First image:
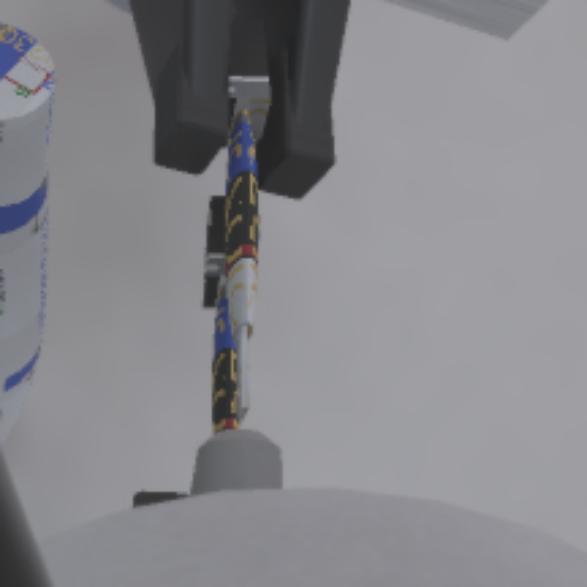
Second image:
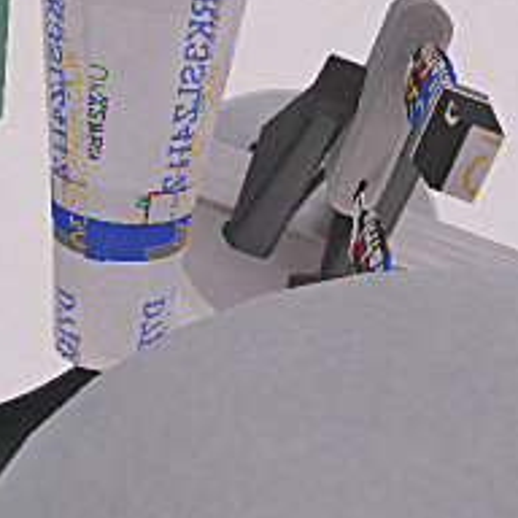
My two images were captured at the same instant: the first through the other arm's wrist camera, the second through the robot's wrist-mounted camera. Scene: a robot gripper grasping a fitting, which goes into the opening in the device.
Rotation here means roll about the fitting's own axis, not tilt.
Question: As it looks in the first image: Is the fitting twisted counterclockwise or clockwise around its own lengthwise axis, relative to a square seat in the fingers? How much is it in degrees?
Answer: 18° counterclockwise
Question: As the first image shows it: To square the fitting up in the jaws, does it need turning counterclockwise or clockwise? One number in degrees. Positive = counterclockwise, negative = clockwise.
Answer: -18
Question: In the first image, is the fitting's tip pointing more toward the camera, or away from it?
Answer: Toward
